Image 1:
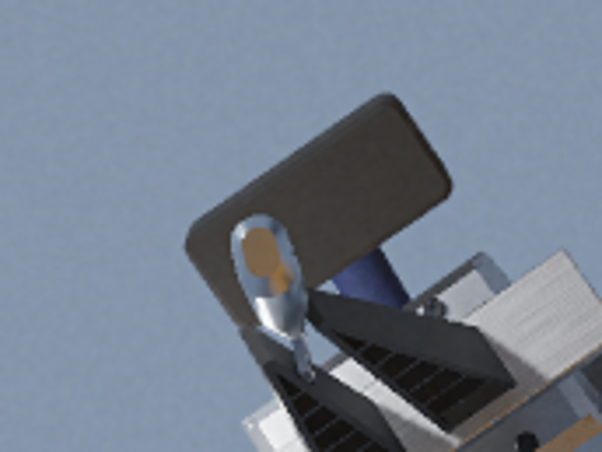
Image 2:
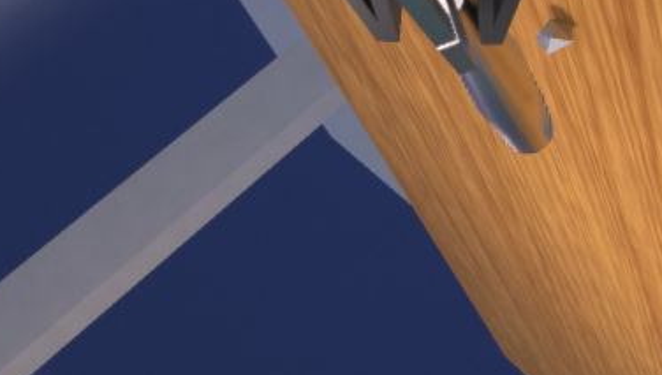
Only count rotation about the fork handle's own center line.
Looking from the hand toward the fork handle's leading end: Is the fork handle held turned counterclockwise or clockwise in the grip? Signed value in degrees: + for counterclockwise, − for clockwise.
20.5

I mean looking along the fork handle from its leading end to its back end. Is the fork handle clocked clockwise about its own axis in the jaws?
Yes
